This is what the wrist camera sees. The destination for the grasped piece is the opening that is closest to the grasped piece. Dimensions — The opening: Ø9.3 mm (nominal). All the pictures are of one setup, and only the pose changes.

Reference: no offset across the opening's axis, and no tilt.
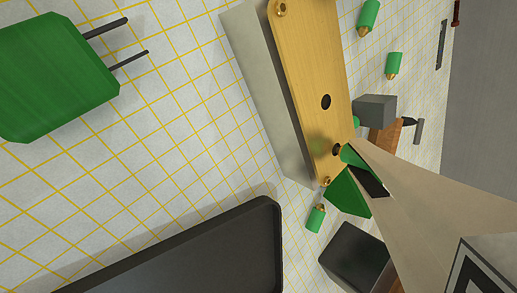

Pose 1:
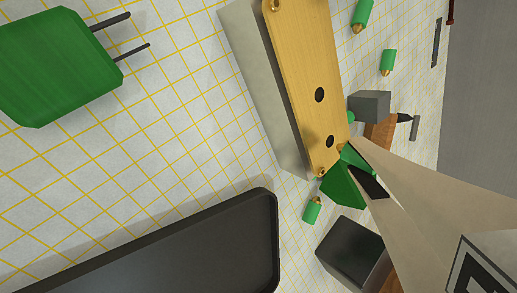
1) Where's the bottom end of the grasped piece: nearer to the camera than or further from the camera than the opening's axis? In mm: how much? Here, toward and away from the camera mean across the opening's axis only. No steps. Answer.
Nearer, 2.8 mm

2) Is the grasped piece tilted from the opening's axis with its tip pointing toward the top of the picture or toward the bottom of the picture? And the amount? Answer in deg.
Up, 9°
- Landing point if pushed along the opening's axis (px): [327, 143]

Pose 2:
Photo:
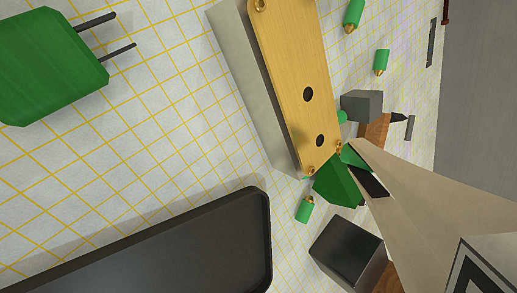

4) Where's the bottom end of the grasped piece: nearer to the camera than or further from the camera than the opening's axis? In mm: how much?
Further, 3.4 mm

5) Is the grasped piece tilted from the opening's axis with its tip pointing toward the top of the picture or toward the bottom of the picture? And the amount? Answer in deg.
0°
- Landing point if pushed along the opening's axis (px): [321, 145]

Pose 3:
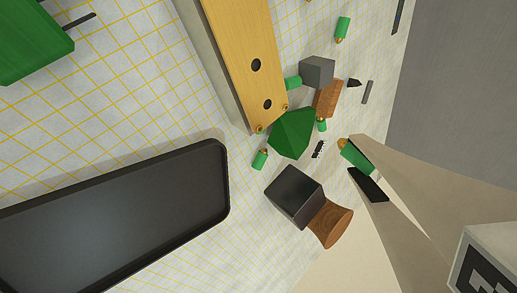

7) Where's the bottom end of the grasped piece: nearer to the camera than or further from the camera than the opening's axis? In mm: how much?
Further, 2.0 mm

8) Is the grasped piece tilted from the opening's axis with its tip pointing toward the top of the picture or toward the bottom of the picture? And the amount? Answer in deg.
Up, 12°
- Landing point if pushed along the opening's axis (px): [268, 106]

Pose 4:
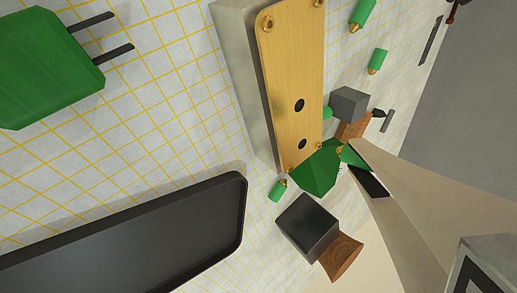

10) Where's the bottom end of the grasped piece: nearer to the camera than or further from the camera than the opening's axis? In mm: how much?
Nearer, 3.0 mm

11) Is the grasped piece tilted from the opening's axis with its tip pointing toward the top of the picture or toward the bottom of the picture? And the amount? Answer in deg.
Down, 12°
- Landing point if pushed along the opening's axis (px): [307, 132]

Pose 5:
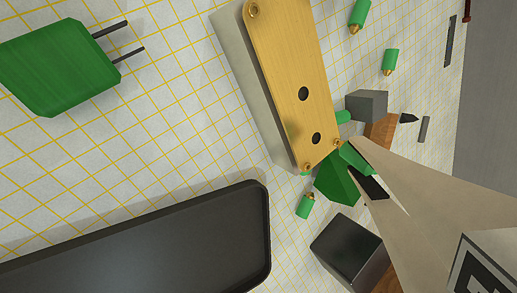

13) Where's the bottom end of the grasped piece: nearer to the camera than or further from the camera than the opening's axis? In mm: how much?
Further, 2.0 mm

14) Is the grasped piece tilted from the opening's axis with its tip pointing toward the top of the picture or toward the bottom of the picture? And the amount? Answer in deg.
Up, 16°
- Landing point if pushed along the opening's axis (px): [318, 136]

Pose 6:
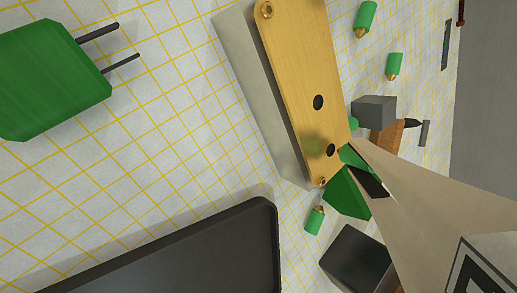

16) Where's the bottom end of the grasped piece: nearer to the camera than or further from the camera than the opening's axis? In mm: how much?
Further, 5.2 mm

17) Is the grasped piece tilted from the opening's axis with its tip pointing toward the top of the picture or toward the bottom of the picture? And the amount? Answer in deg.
Up, 1°
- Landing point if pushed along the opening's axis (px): [335, 149]

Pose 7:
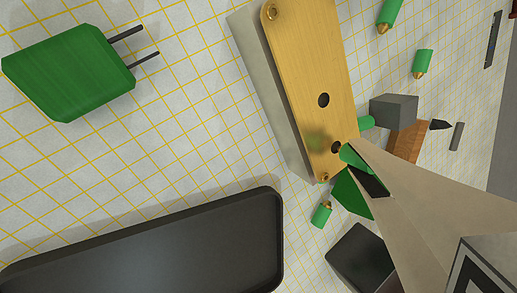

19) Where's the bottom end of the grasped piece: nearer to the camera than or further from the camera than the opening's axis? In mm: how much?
0.0 mm

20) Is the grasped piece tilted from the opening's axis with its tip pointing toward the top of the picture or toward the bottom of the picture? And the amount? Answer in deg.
Up, 1°
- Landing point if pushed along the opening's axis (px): [336, 147]
